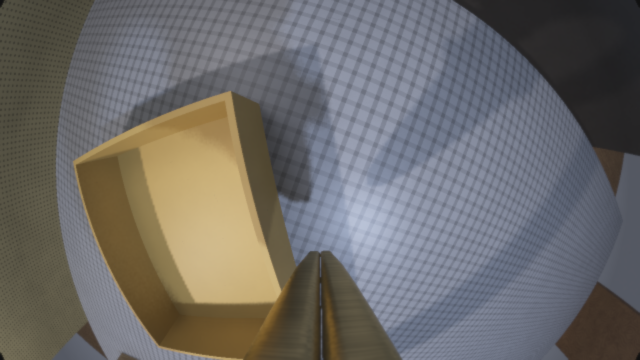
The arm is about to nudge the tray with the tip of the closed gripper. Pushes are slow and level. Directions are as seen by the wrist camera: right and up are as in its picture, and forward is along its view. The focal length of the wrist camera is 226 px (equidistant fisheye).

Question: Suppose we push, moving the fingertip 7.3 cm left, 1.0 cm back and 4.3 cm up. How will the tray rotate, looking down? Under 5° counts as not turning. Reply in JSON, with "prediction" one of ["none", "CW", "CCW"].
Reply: {"prediction": "CCW"}

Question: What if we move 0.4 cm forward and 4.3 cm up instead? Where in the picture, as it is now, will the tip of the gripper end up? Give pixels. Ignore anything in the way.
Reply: [320, 183]

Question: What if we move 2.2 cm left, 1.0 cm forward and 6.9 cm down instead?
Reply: [289, 337]

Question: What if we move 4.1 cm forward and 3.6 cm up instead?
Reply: [320, 192]

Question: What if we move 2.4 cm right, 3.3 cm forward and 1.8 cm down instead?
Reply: [351, 265]
